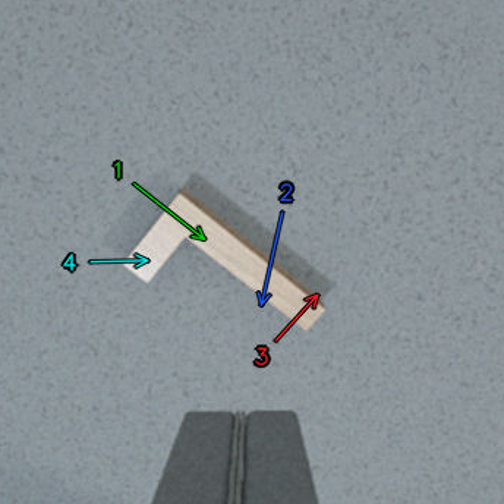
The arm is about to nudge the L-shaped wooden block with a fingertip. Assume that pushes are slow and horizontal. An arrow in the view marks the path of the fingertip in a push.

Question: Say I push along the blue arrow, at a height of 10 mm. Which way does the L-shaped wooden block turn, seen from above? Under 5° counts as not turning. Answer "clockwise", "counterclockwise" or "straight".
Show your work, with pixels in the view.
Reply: The push goes from [282, 211] to [261, 304].
In the view, it goes mostly down.
The center of mass is at [223, 256].
The push's line passes right of the center of mass.
Pushing down, right of the center of mass, turns it clockwise.
Answer: clockwise
